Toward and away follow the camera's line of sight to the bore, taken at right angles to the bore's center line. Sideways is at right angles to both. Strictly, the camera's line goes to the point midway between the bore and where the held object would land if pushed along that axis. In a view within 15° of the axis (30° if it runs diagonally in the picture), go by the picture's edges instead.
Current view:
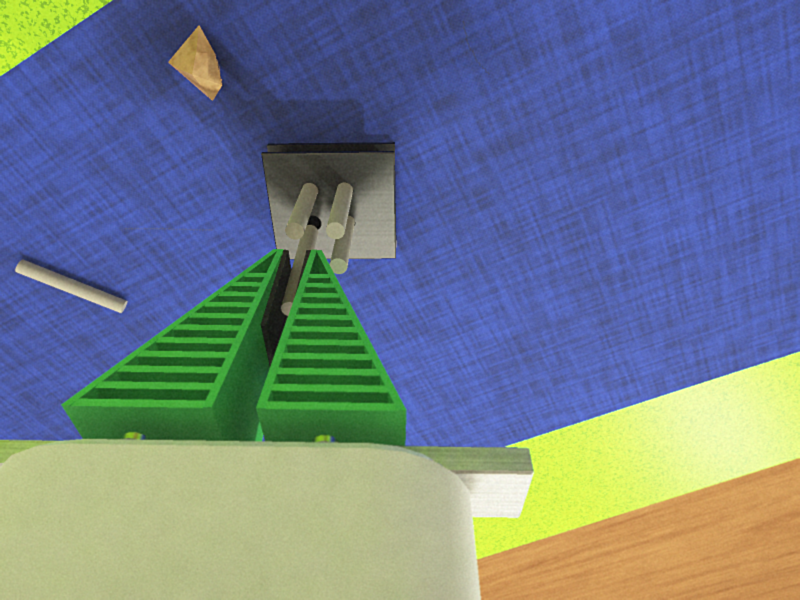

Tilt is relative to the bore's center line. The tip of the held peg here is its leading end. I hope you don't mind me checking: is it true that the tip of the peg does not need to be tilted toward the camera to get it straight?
Yes
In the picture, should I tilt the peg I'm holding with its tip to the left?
No
